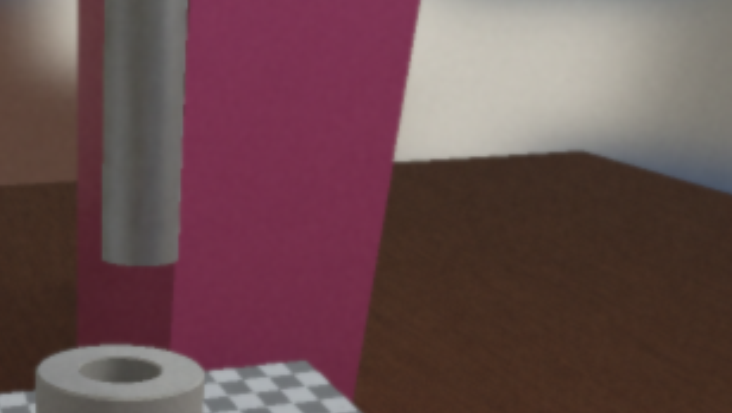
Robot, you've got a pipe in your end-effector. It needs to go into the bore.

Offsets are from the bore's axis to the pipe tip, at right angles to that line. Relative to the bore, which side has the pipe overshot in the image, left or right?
Right
